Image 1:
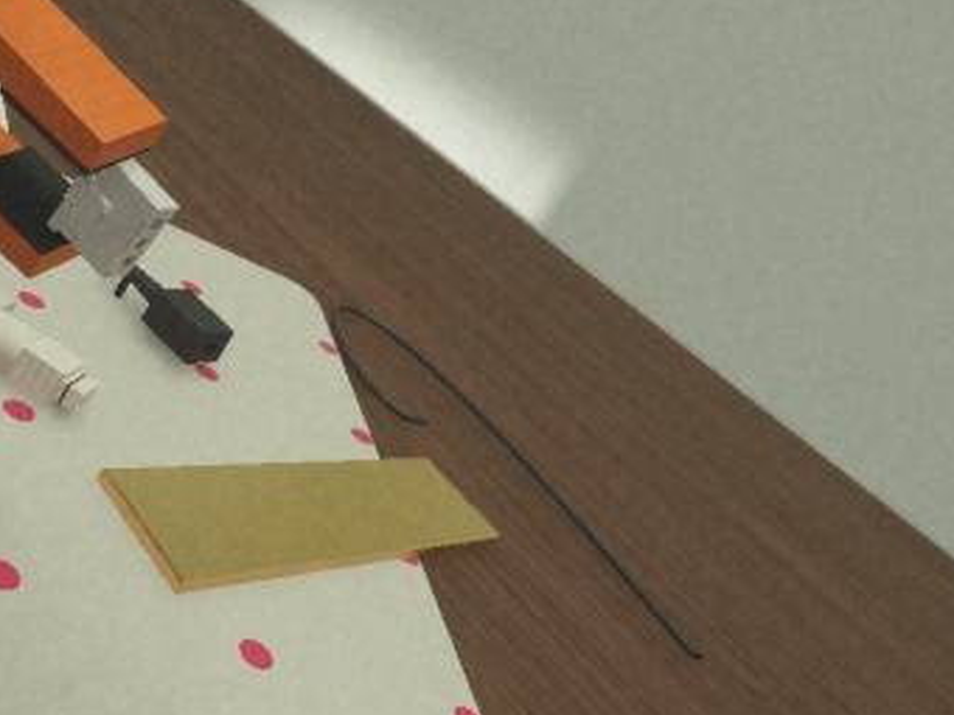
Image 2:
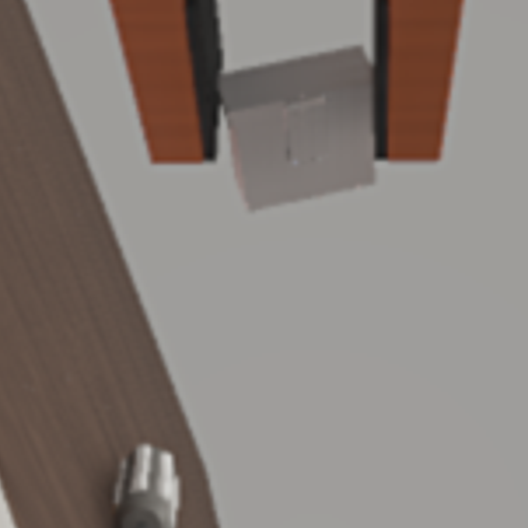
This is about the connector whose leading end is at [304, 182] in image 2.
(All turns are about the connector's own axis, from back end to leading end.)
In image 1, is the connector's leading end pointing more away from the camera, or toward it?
Toward
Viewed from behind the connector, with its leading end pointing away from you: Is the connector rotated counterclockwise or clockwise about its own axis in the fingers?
Counterclockwise
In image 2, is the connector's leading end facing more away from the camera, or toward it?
Away
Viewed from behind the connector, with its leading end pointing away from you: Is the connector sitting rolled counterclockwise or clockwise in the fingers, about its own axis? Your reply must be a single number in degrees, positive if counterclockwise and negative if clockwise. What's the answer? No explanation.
15.2
